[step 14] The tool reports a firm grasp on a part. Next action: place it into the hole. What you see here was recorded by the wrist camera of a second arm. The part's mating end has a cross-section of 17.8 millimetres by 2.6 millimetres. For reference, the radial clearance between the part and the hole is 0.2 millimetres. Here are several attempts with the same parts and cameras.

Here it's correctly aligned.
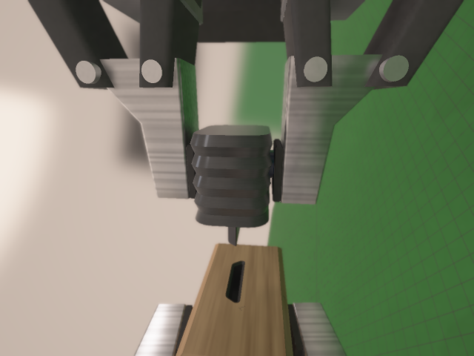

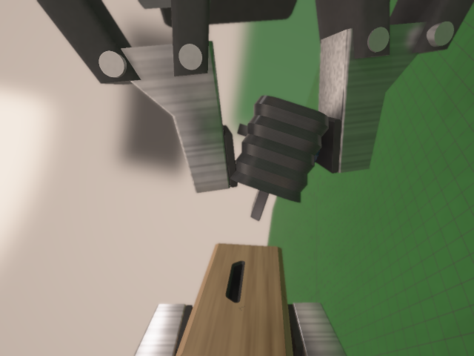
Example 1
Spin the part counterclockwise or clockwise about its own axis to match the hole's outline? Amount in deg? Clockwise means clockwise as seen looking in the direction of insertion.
1 deg counterclockwise

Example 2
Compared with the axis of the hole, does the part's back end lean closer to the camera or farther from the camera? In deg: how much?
12 deg farther

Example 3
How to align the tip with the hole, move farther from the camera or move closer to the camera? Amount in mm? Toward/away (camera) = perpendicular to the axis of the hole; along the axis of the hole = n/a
0.2 mm closer

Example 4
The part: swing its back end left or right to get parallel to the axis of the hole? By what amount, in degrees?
18 deg left

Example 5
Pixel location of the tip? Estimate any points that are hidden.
x=255, y=213

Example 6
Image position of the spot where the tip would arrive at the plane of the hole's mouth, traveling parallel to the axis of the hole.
x=253, y=279
